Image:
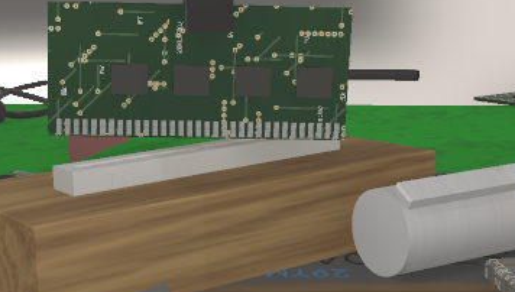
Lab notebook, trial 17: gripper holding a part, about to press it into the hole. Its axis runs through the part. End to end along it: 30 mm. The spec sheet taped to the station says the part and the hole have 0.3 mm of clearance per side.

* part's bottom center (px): (197, 137)
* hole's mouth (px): (206, 146)
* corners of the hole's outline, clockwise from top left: (78, 165), (311, 128), (316, 129), (82, 166)
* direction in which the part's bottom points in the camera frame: [-0.02, 0.97, 0.22]
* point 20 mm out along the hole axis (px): (204, 60)
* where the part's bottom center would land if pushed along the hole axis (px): (197, 149)
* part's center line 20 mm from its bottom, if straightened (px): (194, 50)

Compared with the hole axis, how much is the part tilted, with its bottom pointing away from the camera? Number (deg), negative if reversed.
-1

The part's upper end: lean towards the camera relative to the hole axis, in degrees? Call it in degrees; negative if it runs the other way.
-1

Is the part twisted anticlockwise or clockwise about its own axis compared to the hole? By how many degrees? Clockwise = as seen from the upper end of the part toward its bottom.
clockwise, 31°

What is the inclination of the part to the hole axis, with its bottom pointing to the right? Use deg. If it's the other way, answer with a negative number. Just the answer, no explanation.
-3

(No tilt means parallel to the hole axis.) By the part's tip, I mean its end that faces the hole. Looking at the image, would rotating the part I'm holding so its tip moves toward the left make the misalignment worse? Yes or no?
Yes
